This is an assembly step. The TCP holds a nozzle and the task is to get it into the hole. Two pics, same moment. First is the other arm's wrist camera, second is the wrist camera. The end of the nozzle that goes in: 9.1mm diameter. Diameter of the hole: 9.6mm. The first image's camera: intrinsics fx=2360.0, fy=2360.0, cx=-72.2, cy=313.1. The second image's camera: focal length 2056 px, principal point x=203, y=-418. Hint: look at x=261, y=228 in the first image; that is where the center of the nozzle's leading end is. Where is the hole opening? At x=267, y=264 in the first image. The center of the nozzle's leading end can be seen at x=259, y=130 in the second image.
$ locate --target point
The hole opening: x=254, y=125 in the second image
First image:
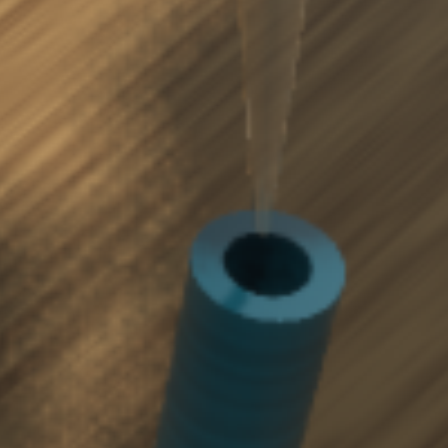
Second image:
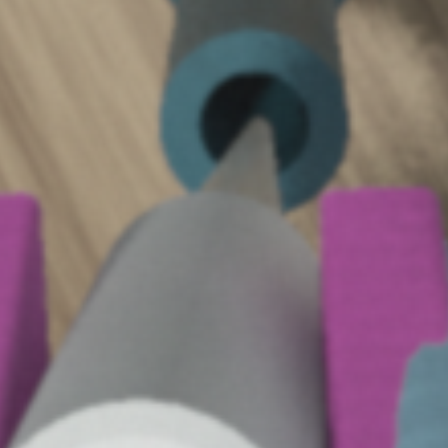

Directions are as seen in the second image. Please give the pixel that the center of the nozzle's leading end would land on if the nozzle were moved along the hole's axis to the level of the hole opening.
x=259, y=109

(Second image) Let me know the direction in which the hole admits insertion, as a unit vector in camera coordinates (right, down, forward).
[0.03, -0.07, 1.00]

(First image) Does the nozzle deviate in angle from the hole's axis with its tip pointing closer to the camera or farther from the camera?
Farther

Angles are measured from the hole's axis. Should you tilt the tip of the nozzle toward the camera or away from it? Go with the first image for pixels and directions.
toward

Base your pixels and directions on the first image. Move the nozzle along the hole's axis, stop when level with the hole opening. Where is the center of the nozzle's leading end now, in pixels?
x=254, y=263

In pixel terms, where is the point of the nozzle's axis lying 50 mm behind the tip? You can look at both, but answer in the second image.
x=218, y=286

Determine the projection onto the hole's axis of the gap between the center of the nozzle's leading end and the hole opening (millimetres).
5.3 mm

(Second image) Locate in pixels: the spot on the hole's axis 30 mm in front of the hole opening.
x=251, y=263

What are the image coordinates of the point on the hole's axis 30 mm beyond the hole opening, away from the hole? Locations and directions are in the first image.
x=315, y=49

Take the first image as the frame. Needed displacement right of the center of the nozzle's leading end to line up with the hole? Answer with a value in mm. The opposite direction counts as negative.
1.4

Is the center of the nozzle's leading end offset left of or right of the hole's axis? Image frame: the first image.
Left

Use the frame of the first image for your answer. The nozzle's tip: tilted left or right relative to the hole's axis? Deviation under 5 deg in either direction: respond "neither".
Right

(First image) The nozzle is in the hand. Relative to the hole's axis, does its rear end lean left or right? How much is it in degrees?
Left, 6 deg

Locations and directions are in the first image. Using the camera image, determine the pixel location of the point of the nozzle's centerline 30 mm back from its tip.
x=271, y=24

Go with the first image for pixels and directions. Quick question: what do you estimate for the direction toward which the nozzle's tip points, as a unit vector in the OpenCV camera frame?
[0.08, 0.62, 0.78]
